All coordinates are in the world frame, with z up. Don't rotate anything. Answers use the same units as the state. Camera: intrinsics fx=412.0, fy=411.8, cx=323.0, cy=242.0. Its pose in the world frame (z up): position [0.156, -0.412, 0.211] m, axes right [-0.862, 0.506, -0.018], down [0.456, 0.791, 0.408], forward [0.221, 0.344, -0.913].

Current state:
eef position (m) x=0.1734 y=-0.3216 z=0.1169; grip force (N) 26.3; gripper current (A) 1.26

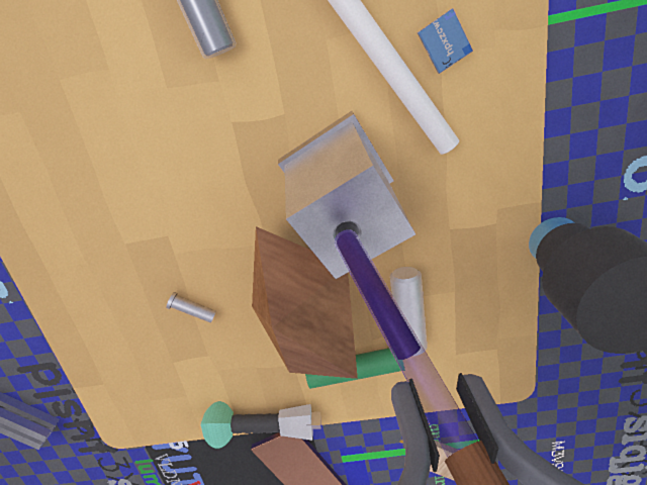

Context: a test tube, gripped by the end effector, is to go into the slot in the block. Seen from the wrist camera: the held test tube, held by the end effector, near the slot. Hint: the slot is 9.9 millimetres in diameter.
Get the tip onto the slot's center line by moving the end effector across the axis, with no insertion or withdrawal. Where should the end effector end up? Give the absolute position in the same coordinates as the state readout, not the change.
x=0.1731 y=-0.3177 z=0.1161
